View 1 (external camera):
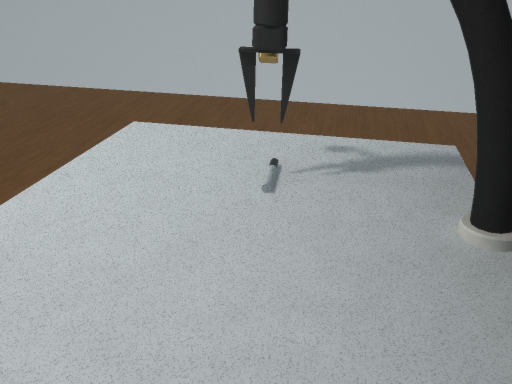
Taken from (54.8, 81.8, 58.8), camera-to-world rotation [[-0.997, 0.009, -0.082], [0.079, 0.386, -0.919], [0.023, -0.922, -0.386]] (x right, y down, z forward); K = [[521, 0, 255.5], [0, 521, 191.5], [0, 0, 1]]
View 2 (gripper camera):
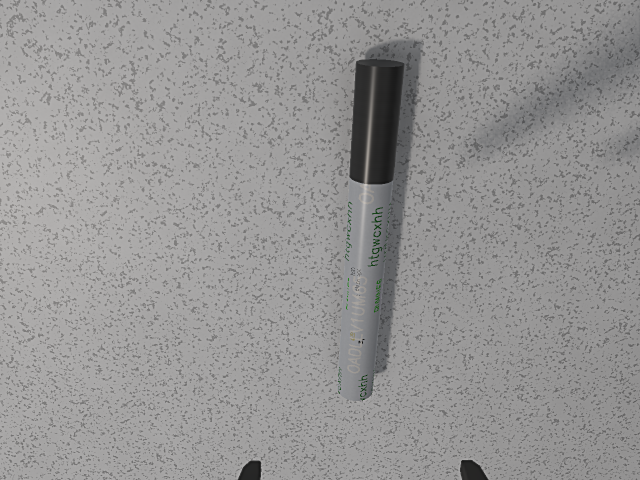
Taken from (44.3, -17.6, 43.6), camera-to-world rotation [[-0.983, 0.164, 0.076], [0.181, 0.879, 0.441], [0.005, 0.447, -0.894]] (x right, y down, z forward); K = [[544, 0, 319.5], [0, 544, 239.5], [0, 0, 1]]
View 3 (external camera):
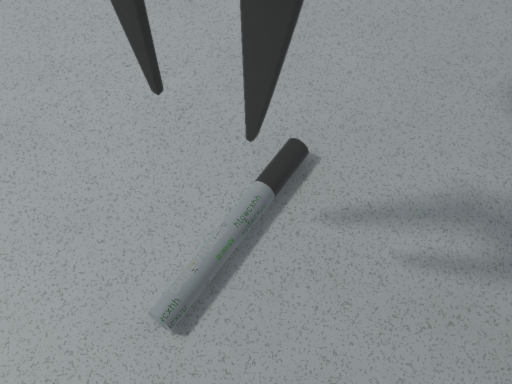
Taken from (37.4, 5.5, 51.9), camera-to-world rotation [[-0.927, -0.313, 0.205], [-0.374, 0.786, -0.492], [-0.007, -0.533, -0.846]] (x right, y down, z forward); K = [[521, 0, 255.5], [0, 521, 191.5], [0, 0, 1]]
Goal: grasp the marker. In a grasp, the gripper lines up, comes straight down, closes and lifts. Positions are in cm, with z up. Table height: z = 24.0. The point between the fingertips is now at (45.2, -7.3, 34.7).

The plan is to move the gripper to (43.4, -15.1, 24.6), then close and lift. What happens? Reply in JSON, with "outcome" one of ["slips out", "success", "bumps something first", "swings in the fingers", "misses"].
{"outcome": "misses"}

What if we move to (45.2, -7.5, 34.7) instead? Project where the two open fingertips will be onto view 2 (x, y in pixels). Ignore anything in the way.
(258, 458) and (459, 458)

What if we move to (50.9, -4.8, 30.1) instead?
(122, 428) and (260, 427)

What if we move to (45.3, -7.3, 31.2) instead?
(268, 366) and (427, 365)

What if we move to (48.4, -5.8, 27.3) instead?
(201, 339) and (326, 339)

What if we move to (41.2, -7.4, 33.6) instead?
(423, 404) and (611, 403)
